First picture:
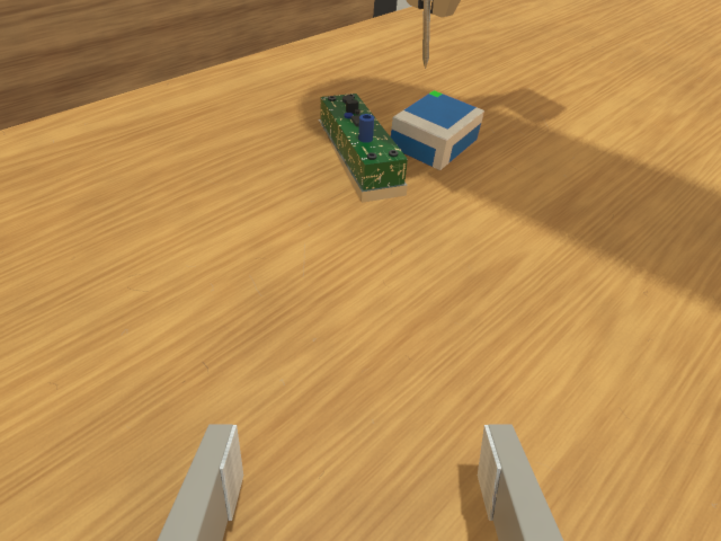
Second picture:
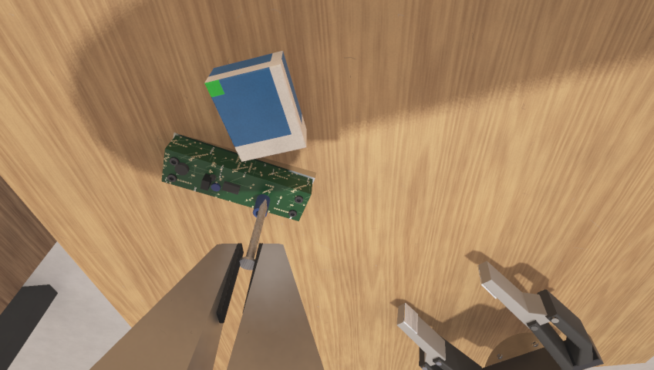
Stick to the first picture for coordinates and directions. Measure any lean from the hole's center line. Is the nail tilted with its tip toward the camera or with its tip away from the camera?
It's tilted 3° with its tip away from the camera.
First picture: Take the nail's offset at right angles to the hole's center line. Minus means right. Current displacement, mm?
-26.6 mm
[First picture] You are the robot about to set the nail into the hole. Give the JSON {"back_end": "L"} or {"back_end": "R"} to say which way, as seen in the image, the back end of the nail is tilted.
{"back_end": "L"}
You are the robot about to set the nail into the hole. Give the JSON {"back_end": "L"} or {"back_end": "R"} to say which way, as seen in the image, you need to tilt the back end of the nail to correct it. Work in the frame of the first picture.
{"back_end": "R"}
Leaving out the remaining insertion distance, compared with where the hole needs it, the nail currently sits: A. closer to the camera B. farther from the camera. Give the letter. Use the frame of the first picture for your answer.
B
